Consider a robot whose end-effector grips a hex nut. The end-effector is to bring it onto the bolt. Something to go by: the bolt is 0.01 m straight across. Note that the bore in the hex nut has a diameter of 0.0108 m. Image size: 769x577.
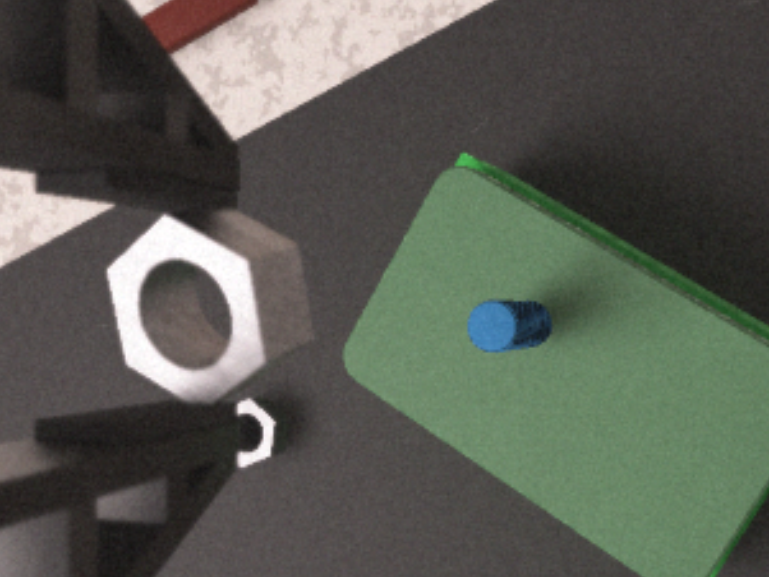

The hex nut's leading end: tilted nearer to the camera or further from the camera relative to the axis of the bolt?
Nearer
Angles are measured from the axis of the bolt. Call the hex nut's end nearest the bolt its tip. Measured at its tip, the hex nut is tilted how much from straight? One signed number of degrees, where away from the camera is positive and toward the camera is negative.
-6.1°
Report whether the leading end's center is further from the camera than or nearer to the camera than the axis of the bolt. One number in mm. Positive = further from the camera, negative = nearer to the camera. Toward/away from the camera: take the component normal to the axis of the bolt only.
-2.4
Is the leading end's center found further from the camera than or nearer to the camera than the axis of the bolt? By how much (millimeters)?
Nearer, 2.4 mm
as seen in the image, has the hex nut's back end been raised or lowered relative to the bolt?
it's been lowered.
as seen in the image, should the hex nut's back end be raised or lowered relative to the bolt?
it should be raised.
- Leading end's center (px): (239, 293)
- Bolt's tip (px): (491, 326)
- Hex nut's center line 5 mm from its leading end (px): (208, 305)
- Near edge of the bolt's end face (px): (516, 326)
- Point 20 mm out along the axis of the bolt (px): (455, 328)
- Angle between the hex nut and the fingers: 15.0°
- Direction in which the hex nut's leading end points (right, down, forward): [0.39, -0.24, 0.89]
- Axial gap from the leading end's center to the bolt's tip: 90.3 mm
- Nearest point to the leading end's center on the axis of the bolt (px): (219, 343)
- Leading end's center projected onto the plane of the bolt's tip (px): (503, 299)
